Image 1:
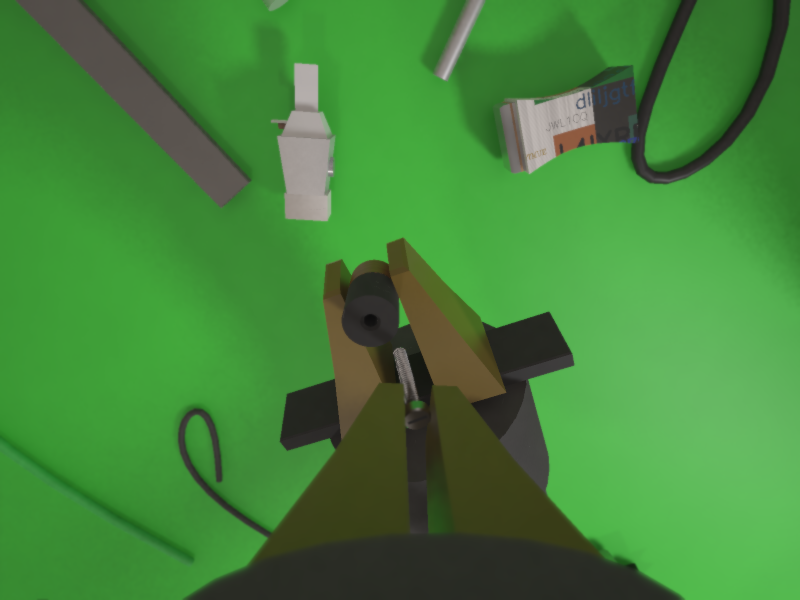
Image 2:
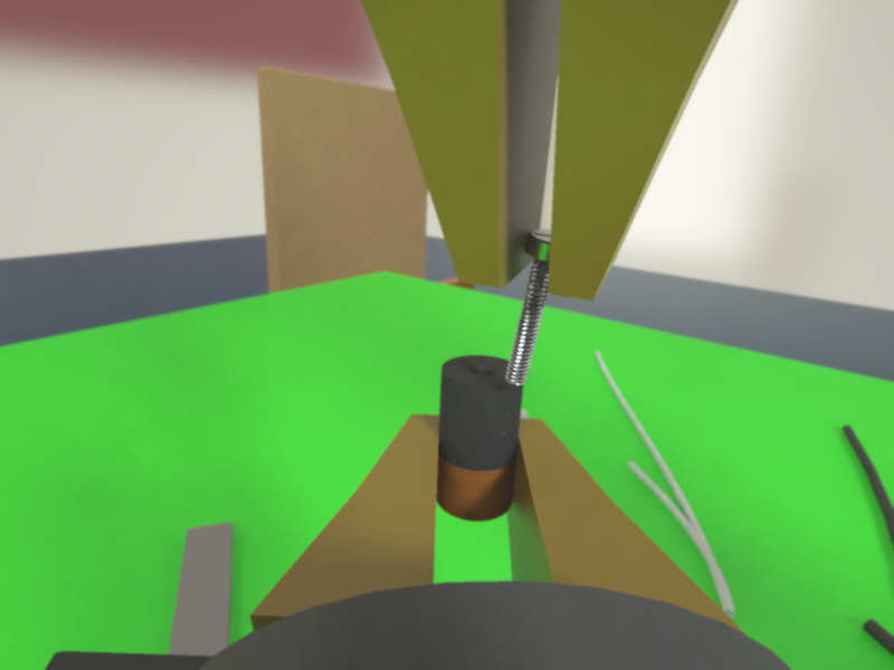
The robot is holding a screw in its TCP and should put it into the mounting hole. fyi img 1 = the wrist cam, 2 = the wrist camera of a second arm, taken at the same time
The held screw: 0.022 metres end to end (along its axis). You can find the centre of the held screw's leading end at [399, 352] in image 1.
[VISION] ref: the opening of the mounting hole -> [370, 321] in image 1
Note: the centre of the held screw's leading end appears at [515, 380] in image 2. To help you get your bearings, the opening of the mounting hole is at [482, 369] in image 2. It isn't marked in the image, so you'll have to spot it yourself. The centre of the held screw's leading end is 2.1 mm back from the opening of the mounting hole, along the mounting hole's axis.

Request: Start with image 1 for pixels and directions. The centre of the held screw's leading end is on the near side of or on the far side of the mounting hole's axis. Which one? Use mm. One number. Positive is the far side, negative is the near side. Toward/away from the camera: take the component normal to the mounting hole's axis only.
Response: 6.5
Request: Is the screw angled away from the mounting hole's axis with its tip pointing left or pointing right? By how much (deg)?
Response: Left, 9 deg
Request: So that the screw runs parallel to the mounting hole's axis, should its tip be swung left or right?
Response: Right
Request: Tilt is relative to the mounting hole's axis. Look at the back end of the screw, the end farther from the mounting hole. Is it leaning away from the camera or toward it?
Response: Away
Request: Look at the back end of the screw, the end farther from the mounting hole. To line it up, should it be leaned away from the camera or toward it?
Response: Toward it
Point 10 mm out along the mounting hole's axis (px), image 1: [368, 343]
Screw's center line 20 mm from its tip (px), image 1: [415, 414]
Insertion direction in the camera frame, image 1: [-0.01, -0.41, 0.91]
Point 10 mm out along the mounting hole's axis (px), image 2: [487, 309]
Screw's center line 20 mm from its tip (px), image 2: [547, 248]
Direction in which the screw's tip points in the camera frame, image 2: [-0.15, 0.87, 0.47]
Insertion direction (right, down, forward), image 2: [-0.05, 0.95, 0.31]
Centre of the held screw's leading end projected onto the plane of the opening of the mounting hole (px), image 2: [513, 393]
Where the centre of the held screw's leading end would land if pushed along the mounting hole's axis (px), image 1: [399, 347]
